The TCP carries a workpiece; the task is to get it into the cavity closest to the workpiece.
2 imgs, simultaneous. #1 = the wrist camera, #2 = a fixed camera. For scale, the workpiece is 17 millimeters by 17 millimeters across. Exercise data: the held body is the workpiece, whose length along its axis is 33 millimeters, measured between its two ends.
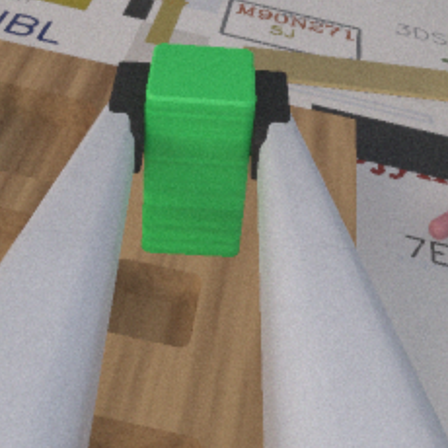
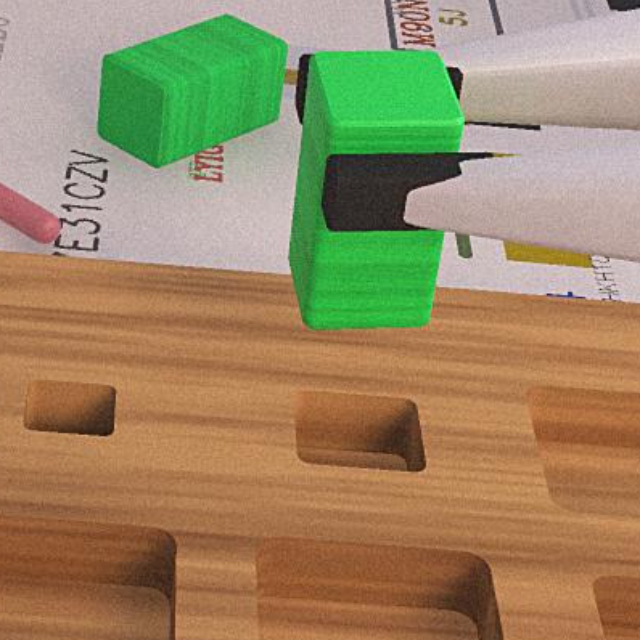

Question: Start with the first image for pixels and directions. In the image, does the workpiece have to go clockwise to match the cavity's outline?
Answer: Yes.

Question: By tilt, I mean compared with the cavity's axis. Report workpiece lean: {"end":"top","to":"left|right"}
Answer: {"end":"top","to":"left"}

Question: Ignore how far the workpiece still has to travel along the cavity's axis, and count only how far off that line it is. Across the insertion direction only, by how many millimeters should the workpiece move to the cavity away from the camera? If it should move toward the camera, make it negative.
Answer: -2.6 mm

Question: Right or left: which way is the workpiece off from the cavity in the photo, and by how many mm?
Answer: Right, 4.5 mm

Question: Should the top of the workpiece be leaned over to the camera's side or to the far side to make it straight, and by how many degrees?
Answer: To the camera's side, 2 degrees.

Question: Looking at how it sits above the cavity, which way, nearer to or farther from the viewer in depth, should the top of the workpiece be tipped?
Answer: Toward the viewer

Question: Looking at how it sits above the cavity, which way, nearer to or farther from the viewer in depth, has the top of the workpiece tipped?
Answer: Away from the viewer
